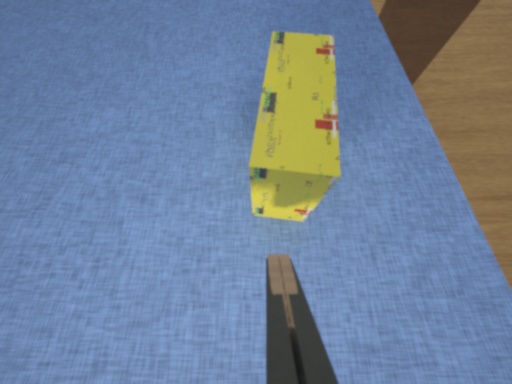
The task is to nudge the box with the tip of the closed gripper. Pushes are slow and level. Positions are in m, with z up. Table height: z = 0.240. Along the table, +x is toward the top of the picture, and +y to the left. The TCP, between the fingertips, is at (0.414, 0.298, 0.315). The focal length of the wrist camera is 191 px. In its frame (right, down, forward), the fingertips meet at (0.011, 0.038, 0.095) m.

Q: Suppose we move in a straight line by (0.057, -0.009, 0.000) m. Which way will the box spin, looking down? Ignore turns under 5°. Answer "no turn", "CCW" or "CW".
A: no turn

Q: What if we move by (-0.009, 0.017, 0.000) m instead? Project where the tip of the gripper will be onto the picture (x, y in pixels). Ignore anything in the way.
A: (243, 289)

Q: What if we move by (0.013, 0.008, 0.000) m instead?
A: (261, 241)

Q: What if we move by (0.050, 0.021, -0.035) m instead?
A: (243, 200)

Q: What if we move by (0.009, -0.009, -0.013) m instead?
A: (289, 252)

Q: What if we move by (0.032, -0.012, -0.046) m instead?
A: (284, 226)

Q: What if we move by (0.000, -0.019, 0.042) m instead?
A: (355, 262)

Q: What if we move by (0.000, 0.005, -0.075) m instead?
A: (263, 271)

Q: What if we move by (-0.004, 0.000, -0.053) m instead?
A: (271, 277)
